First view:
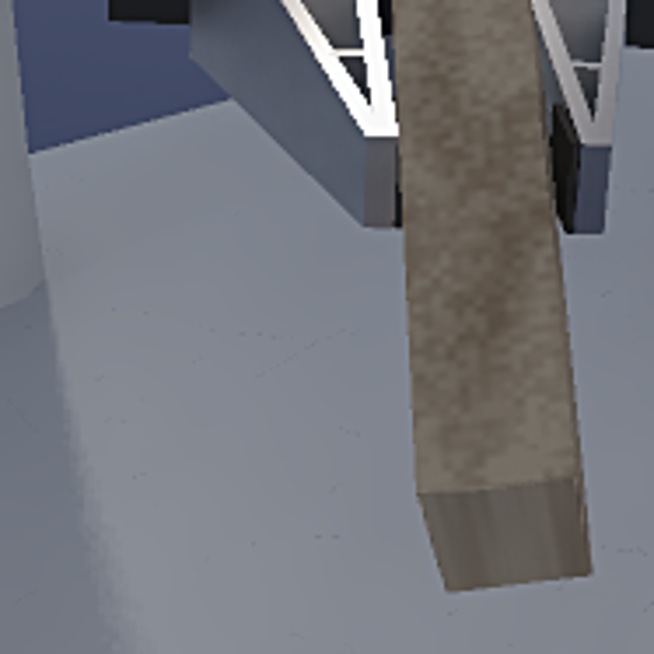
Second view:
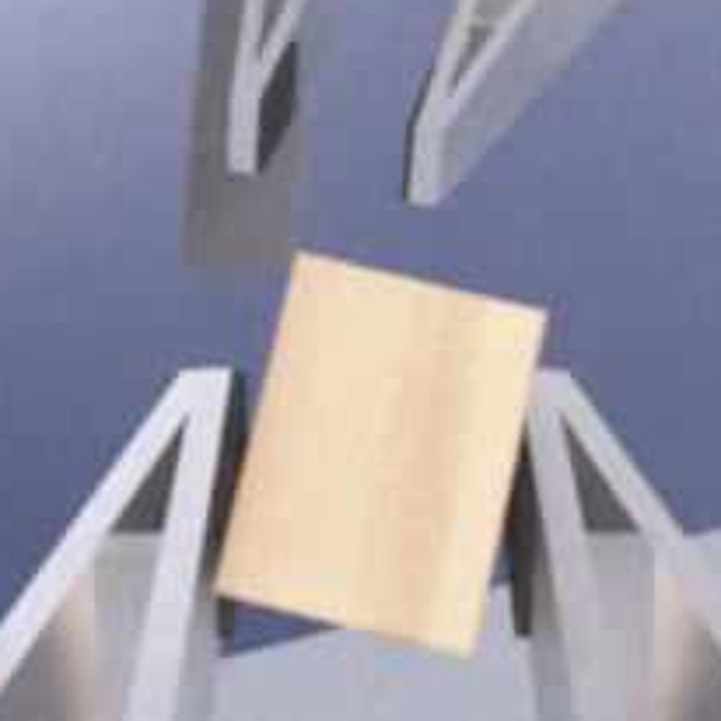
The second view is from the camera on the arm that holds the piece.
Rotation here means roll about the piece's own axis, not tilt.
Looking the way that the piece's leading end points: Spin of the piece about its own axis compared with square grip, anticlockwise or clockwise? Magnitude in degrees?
14° clockwise

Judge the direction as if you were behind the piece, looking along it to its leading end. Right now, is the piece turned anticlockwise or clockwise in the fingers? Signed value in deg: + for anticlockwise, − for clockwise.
-14

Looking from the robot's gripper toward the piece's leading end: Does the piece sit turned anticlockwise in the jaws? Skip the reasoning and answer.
No

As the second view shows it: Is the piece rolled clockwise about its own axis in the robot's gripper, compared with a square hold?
Yes
